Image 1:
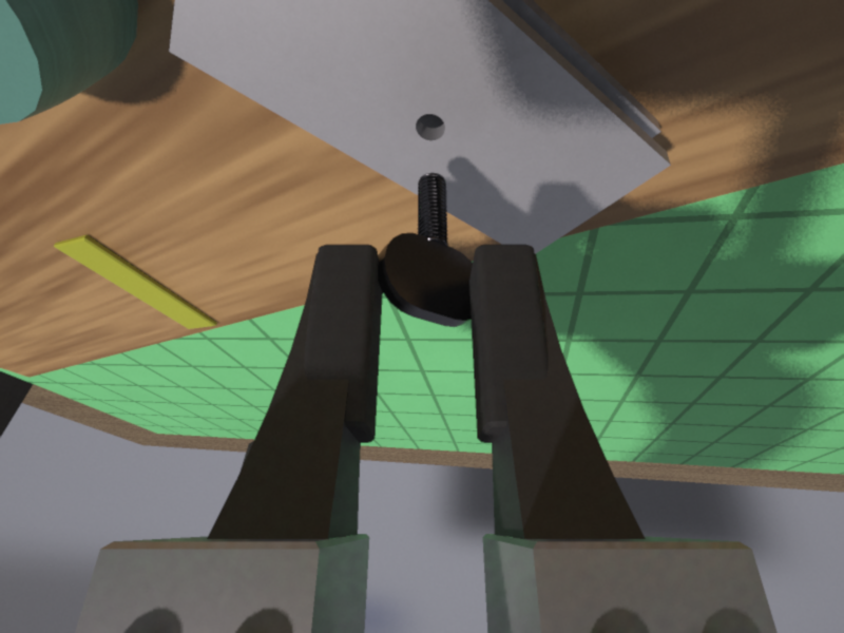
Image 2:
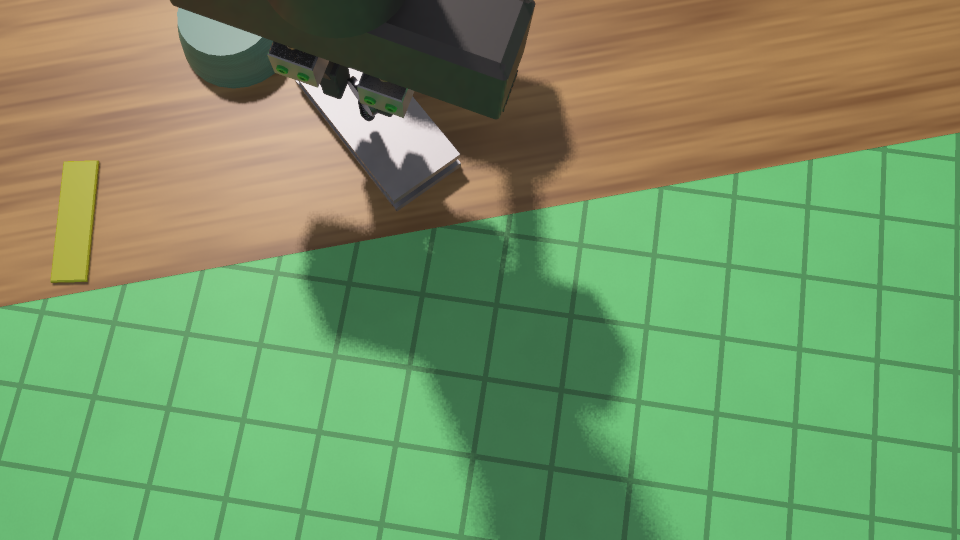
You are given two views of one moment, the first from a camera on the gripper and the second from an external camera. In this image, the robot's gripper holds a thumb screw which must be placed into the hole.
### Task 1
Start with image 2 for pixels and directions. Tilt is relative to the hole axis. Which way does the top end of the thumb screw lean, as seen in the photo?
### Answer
Right

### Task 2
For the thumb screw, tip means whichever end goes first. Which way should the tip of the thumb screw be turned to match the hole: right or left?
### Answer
Right

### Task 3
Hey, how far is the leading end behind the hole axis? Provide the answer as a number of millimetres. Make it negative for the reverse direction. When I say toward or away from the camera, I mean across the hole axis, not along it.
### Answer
-3.6

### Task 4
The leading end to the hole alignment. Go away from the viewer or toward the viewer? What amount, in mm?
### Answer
3.6 mm away

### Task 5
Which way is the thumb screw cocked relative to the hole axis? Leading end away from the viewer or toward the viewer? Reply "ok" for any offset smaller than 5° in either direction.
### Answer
away

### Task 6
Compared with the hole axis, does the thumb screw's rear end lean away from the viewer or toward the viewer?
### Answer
toward

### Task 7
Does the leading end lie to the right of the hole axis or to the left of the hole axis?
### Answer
left

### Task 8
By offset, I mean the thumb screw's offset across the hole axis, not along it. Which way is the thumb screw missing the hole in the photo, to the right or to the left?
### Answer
It's missing it to the left.
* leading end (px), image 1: (432, 182)
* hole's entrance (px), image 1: (430, 127)
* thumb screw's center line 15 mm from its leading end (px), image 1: (432, 254)
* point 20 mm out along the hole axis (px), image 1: (418, 208)
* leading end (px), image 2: (365, 113)
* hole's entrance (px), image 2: (369, 115)
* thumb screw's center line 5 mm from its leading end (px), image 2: (365, 109)
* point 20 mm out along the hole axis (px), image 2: (362, 94)
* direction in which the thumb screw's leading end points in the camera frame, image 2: [-0.05, 0.18, 0.98]
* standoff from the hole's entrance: 10.0 mm
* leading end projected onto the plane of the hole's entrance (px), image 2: (369, 123)
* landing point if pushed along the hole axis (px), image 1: (437, 145)

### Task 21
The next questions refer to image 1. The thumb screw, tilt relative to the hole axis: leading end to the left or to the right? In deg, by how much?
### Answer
6.2° left

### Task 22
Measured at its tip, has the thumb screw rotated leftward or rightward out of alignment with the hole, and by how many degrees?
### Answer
Leftward, 6.2°
